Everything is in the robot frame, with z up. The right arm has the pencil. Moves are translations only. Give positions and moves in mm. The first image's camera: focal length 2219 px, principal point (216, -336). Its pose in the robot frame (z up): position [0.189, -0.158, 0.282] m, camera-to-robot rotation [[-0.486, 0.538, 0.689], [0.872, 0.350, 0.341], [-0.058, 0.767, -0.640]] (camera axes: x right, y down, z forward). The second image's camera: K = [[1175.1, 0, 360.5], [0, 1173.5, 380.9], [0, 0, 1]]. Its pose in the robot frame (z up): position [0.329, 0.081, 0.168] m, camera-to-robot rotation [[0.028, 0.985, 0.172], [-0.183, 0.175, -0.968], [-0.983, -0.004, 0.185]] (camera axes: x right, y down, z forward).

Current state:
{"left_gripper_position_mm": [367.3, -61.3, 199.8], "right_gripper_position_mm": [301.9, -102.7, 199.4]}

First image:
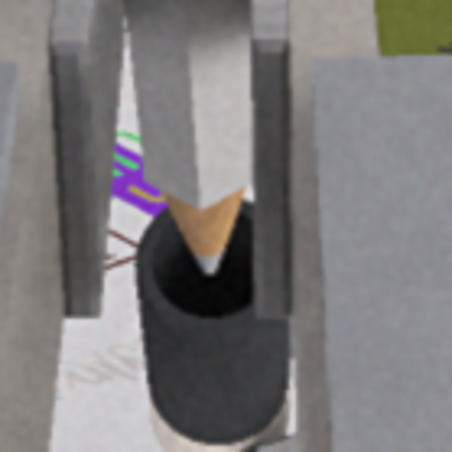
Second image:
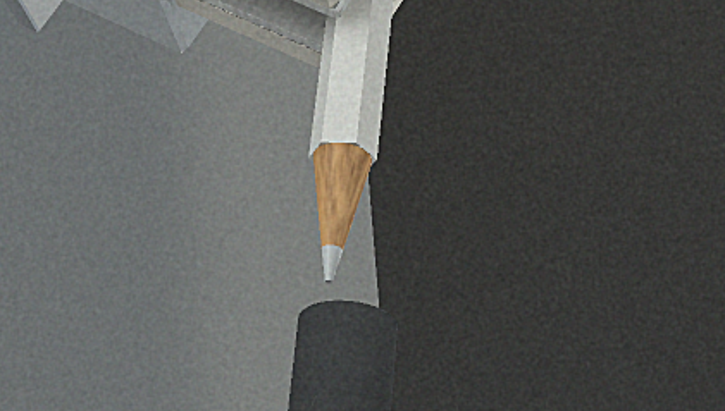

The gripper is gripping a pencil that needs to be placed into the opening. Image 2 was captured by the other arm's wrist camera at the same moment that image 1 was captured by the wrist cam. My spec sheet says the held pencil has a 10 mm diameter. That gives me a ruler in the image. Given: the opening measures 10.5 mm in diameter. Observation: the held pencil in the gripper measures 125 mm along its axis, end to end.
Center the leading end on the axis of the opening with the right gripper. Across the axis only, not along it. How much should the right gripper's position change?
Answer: [0.1, -0.1, -3.3]
